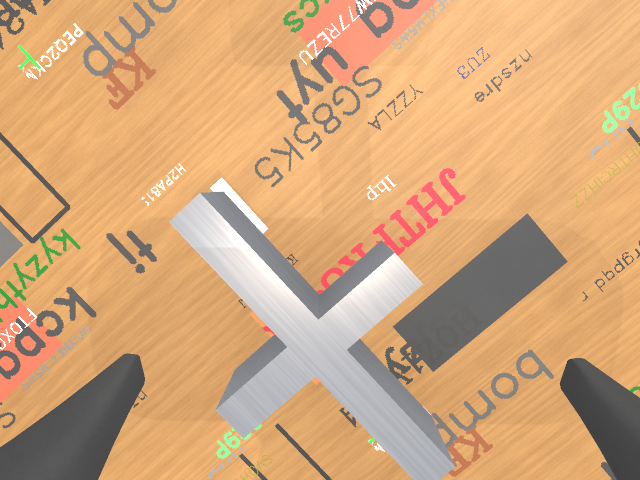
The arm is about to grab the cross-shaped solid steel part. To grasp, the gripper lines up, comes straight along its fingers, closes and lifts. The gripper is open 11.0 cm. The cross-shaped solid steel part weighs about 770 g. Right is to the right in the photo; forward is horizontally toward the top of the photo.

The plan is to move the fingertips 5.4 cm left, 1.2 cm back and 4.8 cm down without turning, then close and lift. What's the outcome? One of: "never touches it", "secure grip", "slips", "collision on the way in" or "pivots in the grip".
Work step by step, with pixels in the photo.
Open fingertips: (54, 344) and (345, 346)
Their height above the table: 2.1 cm
Way in: a finger hits the cross-shaped solid steel part at (348, 385).
Answer: collision on the way in

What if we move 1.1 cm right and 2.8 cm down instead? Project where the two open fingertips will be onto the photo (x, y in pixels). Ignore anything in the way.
(211, 332) and (549, 335)

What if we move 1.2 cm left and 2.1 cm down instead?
(133, 339) and (487, 342)

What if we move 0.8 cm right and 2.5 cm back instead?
(177, 456) and (587, 461)
